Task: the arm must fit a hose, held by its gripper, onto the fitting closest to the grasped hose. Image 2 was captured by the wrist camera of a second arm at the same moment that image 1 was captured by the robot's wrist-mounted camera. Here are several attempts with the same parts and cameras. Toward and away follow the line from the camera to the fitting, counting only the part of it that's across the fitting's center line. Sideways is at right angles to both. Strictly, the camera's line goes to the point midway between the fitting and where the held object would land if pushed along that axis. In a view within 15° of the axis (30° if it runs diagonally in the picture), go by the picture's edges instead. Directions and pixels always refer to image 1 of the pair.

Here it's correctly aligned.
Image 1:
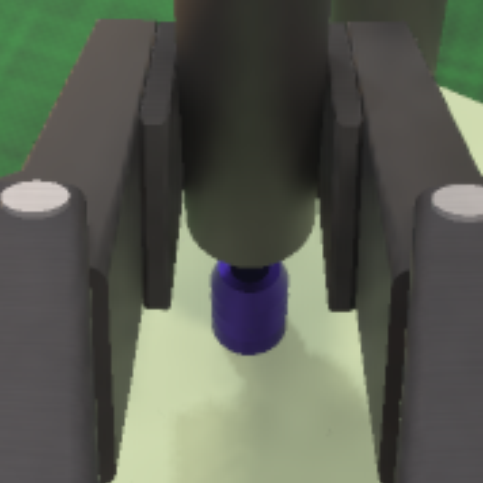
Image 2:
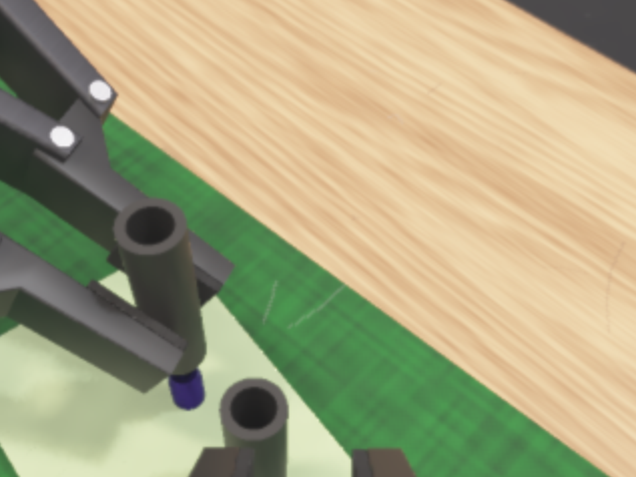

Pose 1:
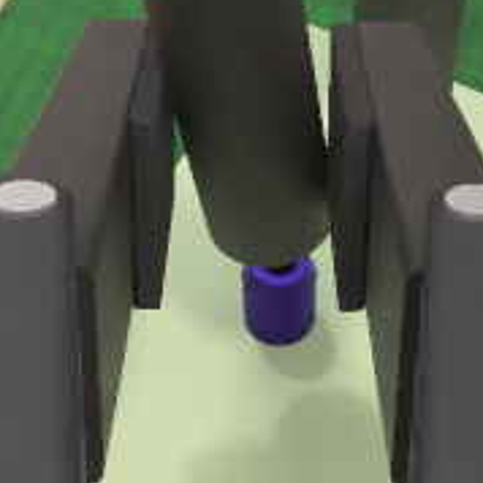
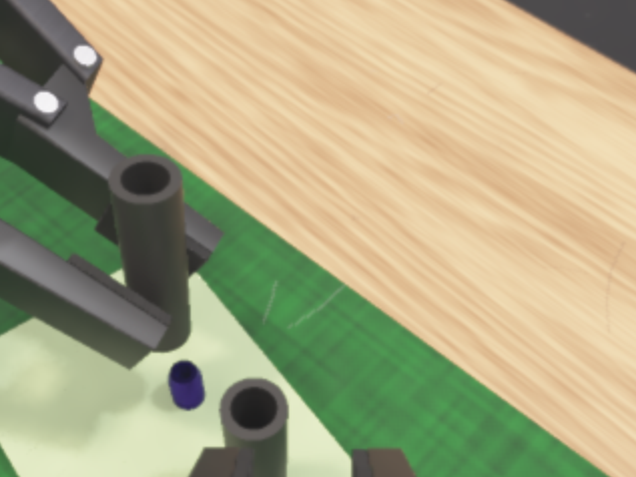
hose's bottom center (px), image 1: [271, 214]
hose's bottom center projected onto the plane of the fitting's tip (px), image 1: [272, 290]

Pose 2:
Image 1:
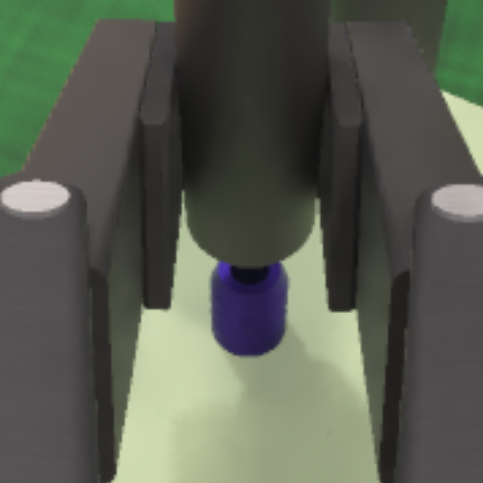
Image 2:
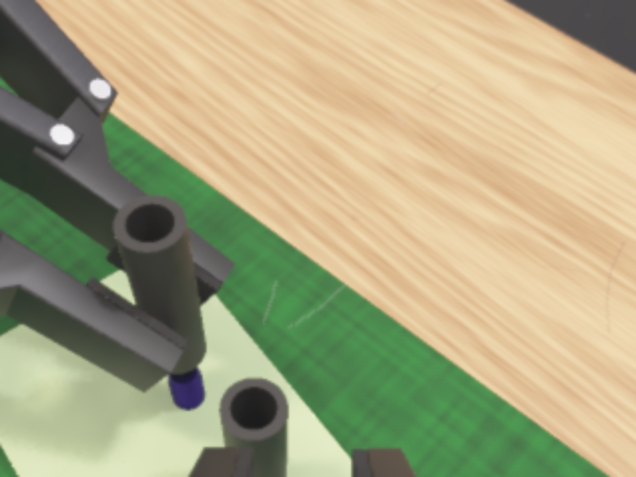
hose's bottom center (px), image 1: [250, 214]
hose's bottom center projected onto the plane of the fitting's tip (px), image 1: [249, 268]

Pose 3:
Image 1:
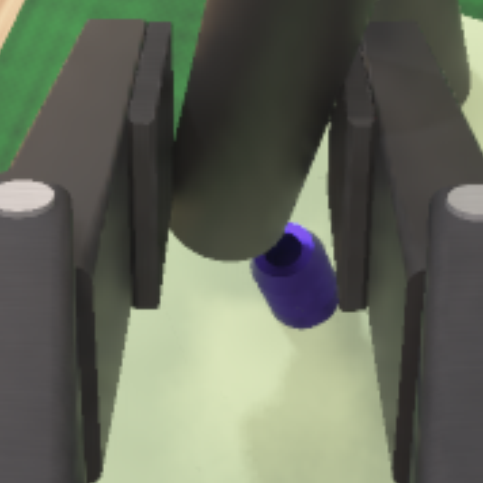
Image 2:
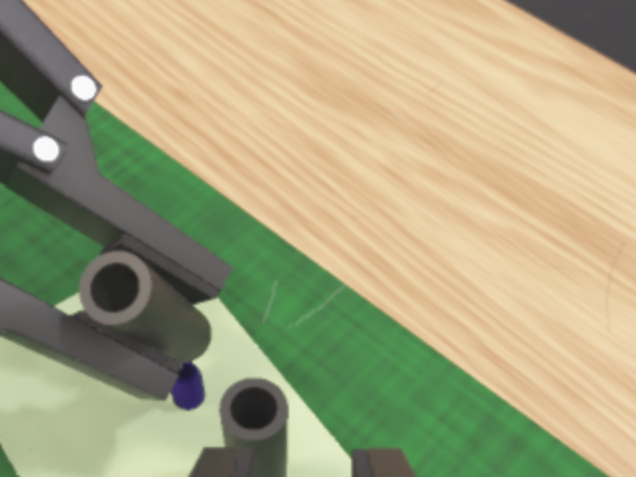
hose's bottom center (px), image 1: [225, 205]
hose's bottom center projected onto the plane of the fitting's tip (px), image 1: [250, 253]

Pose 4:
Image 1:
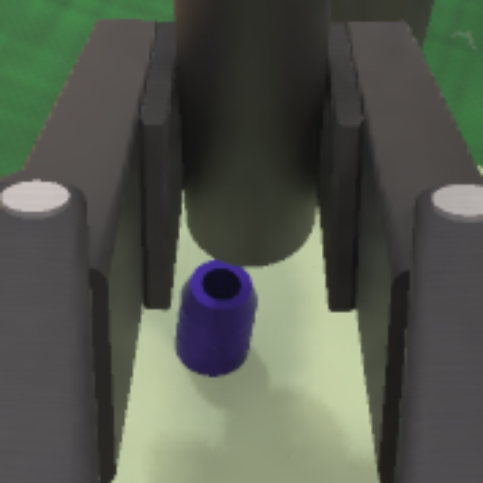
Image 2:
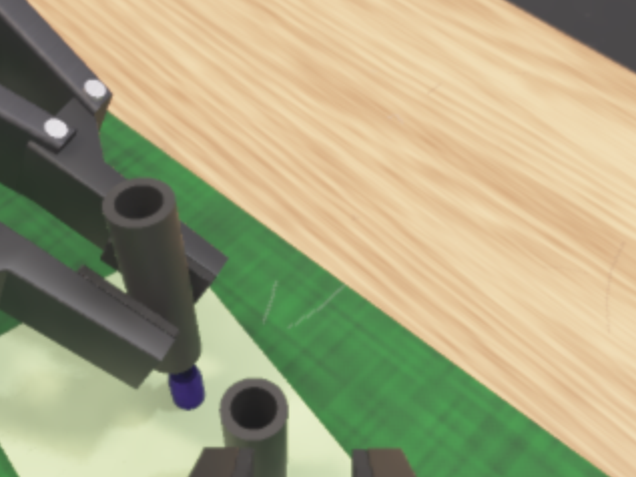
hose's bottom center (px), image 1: [250, 214]
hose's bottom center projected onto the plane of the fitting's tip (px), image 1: [238, 285]
